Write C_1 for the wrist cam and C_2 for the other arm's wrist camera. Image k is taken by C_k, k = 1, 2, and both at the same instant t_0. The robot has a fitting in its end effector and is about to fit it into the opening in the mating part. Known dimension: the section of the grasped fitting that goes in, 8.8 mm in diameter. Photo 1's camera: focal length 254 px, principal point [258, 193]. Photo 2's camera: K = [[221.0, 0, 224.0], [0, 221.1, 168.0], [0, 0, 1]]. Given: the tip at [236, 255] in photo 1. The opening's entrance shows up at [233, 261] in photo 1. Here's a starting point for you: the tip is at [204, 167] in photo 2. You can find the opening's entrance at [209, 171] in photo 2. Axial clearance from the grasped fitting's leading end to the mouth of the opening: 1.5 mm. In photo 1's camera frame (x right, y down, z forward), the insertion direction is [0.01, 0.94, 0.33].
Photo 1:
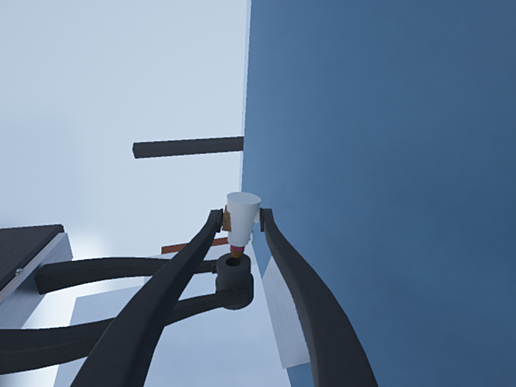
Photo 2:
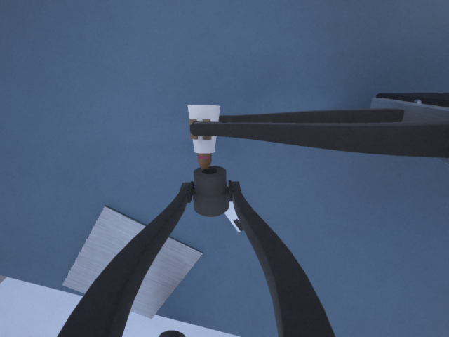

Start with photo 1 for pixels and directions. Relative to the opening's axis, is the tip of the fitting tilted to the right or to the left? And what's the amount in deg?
Left, 9 degrees
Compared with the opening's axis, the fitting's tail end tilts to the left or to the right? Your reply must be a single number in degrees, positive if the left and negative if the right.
-9
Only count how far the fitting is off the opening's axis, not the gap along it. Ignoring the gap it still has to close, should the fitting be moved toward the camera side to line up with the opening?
Yes
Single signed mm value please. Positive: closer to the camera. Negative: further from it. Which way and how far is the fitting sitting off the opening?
-3.5
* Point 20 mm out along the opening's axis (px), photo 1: [232, 231]
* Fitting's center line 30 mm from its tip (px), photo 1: [242, 209]
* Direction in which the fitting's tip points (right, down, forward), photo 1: [-0.14, 0.94, 0.32]
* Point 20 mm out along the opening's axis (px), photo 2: [208, 139]
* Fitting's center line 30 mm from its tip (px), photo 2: [204, 118]
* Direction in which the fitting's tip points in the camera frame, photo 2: [-0.01, 0.98, 0.22]
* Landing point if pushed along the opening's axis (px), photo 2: [204, 170]
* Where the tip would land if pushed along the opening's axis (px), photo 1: [236, 257]
